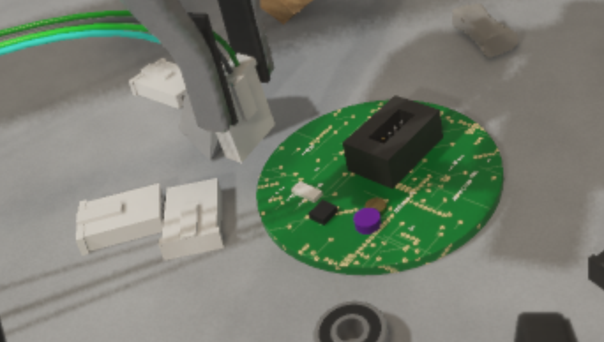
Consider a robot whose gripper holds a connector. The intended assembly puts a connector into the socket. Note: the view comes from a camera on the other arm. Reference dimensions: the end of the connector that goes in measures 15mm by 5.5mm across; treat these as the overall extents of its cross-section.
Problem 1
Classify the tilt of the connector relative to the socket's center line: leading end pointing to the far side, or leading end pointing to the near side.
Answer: Far side
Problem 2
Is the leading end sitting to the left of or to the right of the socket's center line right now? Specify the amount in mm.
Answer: 39 mm left
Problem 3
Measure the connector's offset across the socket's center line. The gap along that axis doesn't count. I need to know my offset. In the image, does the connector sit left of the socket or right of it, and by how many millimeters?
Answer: Left of it, 39 mm
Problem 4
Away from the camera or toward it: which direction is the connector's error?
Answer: Toward the camera.
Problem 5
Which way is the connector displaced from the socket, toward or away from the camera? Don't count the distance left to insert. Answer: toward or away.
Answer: toward
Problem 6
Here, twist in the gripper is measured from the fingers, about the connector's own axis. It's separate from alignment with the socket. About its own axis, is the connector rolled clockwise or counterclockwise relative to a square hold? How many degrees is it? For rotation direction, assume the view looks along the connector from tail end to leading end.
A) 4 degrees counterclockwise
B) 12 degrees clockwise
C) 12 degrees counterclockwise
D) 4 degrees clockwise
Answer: B
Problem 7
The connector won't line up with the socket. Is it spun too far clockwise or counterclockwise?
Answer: It's spun 5° too far counterclockwise.
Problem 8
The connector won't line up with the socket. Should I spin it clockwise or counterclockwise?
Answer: Spin it 5° clockwise.
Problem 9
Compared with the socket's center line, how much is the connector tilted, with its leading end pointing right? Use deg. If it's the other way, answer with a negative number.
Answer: 4
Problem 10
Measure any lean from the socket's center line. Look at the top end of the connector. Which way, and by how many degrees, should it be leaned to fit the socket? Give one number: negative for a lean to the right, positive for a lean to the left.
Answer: -4°
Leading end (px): x=251, y=141
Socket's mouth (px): x=391, y=126
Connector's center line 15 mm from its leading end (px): x=235, y=100
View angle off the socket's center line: 53 degrees
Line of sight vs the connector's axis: 48 degrees
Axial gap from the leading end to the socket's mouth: 14 mm
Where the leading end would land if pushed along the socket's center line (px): x=261, y=180
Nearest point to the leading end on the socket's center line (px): x=385, y=87
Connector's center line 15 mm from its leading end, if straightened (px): x=239, y=95
